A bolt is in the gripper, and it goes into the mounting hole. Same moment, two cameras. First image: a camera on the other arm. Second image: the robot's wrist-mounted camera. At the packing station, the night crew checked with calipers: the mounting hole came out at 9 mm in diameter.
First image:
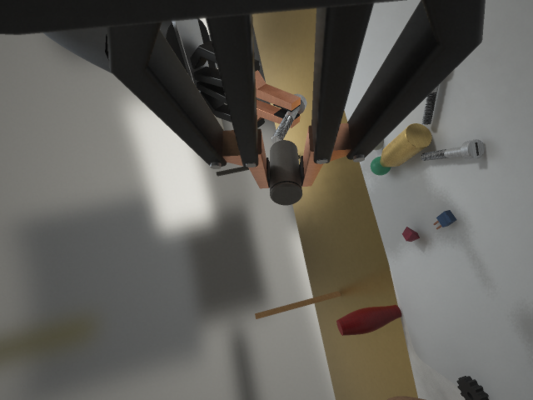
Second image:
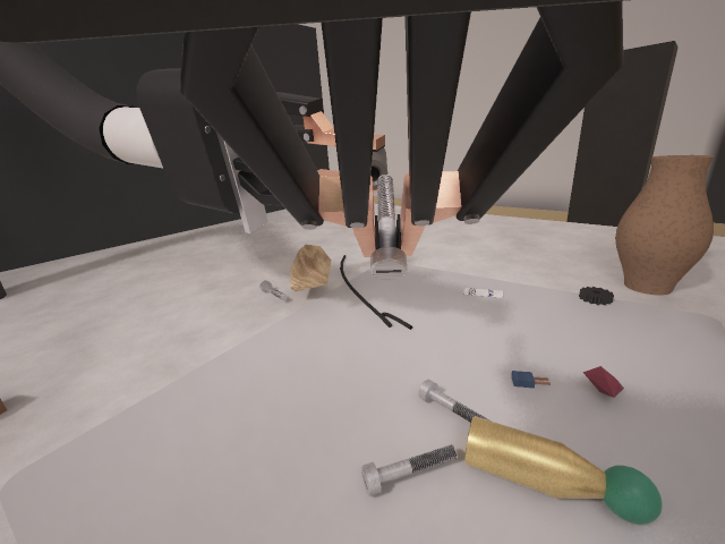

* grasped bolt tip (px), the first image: [276, 140]
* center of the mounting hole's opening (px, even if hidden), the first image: [283, 151]
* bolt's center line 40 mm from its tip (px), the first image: [293, 111]
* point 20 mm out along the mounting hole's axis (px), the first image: [282, 132]
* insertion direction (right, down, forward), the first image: [-0.01, 0.76, -0.64]
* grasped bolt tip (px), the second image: [385, 180]
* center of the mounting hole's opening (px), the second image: [372, 175]
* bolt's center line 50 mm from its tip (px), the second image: [388, 261]
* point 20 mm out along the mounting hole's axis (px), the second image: [371, 189]
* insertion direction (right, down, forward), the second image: [0.03, -0.58, 0.81]
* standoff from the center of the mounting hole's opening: 2.1 cm
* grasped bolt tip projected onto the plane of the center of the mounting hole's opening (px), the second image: [384, 166]
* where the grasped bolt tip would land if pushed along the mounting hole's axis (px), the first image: [276, 160]
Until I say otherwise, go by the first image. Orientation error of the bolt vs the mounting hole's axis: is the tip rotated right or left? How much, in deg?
left, 21°
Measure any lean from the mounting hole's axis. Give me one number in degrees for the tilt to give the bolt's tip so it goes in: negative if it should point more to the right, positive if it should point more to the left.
-21°
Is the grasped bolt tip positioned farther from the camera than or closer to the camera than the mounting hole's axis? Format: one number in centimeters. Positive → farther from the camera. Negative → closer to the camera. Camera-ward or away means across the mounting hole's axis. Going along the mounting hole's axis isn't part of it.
0.7
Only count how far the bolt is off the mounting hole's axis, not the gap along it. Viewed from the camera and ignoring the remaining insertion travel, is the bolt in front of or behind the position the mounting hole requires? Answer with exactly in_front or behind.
behind
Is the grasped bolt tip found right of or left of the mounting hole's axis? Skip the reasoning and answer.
left
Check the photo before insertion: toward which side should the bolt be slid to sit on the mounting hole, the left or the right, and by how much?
The right, 5 mm
